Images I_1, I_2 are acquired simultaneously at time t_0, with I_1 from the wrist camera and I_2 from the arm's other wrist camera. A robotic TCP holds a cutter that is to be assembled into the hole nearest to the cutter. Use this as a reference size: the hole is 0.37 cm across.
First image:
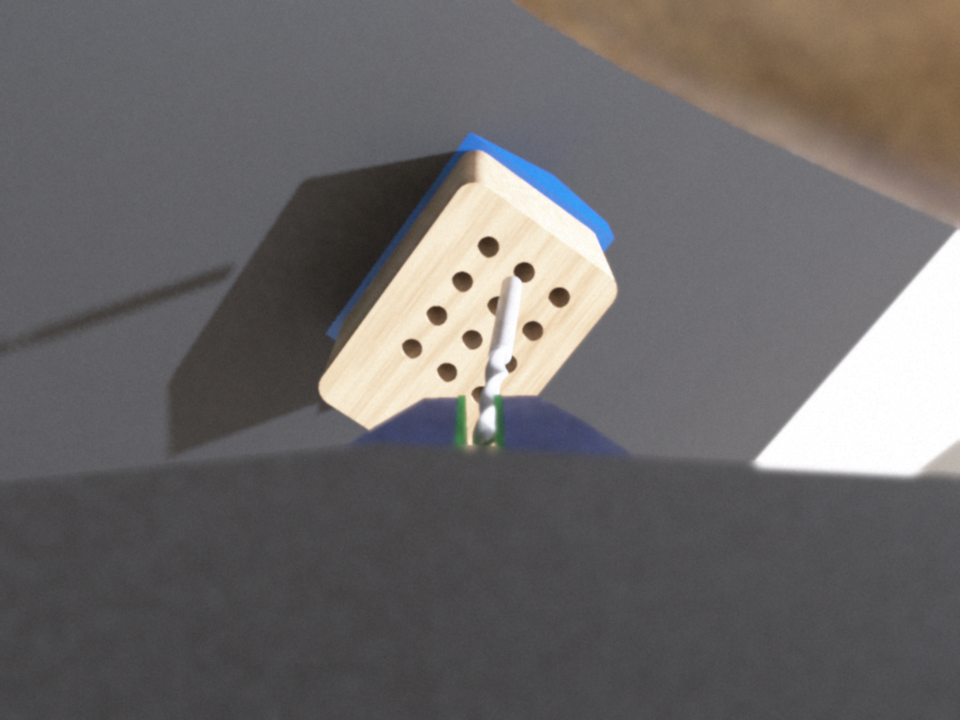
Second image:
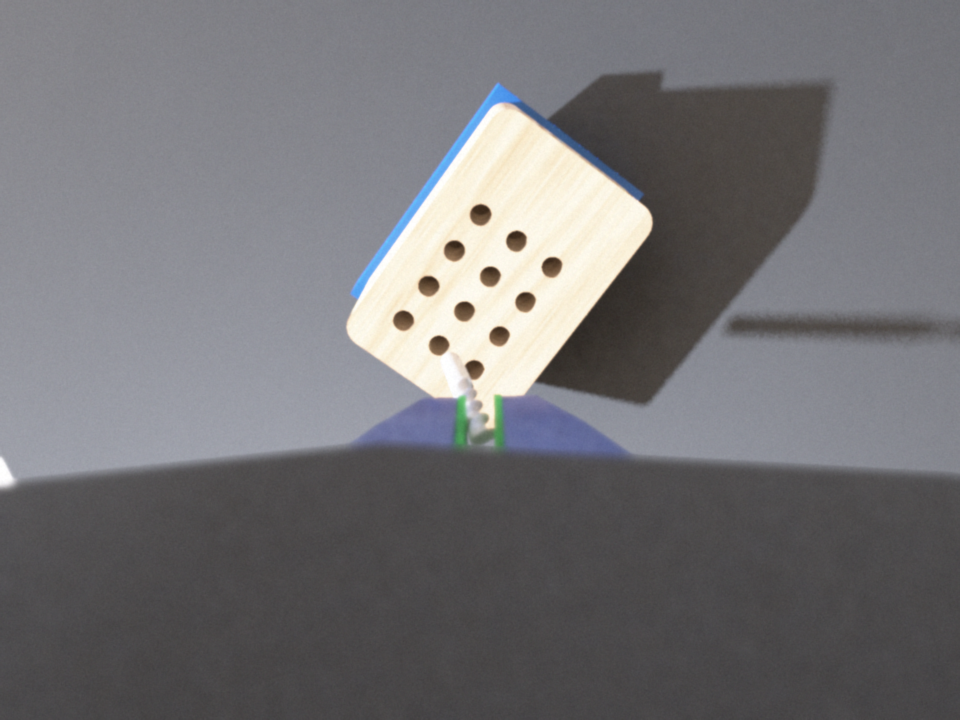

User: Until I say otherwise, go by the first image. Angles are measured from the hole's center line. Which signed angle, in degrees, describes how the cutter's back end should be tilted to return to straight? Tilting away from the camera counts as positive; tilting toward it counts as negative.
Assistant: -6°
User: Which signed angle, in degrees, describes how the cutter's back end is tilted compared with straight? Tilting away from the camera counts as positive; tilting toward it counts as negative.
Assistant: +6°
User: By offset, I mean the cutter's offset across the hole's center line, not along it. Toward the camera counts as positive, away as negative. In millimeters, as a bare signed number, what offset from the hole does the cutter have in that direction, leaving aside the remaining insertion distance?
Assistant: 1
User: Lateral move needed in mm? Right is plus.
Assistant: 2 mm
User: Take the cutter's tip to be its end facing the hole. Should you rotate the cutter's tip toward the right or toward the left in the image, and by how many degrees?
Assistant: Toward the left, 6°
